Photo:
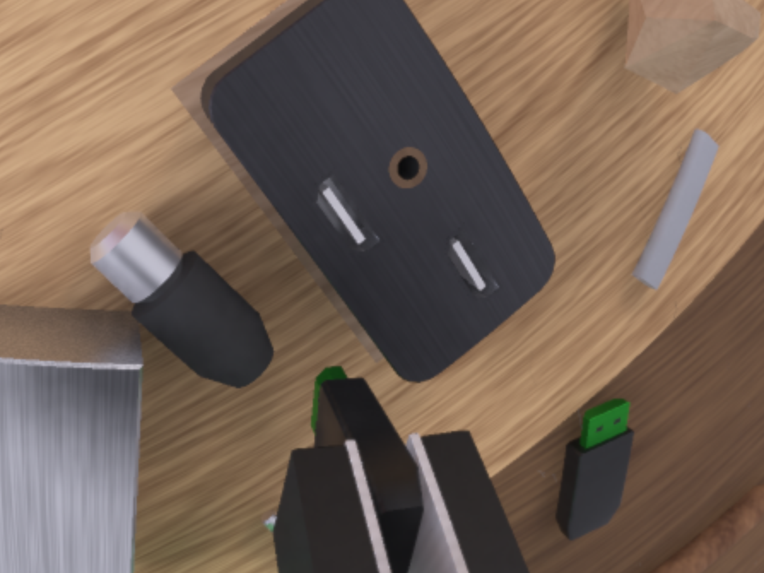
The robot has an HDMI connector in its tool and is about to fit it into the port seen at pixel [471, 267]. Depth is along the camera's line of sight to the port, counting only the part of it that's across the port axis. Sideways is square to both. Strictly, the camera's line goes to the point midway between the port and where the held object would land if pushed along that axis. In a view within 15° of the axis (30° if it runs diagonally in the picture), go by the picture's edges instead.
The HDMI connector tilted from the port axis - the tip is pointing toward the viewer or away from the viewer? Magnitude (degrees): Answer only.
0°

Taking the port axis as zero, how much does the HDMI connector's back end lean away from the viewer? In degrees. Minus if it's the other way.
0

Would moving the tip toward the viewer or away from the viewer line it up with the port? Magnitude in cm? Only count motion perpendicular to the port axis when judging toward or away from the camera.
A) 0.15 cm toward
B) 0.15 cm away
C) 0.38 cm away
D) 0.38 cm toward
A

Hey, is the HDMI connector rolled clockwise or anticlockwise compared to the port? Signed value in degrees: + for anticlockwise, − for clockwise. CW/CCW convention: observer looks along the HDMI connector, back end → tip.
-37

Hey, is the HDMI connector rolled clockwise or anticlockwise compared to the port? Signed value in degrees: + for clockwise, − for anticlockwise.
+37
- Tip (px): (324, 400)
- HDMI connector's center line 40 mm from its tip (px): (393, 548)
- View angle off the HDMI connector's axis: 34°
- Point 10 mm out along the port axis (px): (497, 286)
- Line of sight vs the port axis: 33°
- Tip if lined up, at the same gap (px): (471, 267)
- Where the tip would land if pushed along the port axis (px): (324, 399)
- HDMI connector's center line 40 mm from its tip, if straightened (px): (393, 548)
